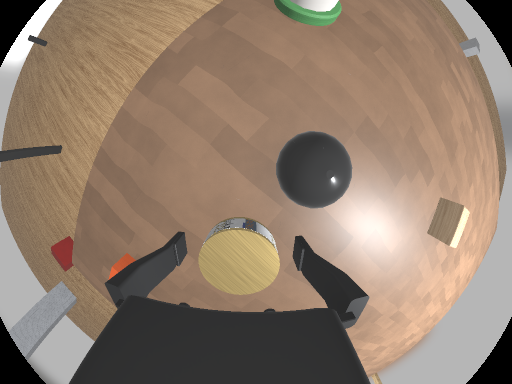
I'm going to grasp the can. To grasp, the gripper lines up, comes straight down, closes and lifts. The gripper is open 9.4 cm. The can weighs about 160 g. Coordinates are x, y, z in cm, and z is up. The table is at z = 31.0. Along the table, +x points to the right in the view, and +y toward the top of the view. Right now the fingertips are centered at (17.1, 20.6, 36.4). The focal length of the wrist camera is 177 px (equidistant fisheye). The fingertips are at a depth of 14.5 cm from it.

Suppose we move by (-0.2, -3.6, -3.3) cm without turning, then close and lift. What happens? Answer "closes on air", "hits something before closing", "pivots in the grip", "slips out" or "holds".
holds

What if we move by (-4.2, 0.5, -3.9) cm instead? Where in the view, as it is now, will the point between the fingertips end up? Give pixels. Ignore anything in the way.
(202, 222)

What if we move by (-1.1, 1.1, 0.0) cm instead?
(224, 234)

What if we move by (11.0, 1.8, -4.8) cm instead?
(337, 206)

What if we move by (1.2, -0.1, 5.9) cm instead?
(253, 298)

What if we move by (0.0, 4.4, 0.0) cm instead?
(237, 196)

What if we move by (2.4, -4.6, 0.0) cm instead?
(265, 285)
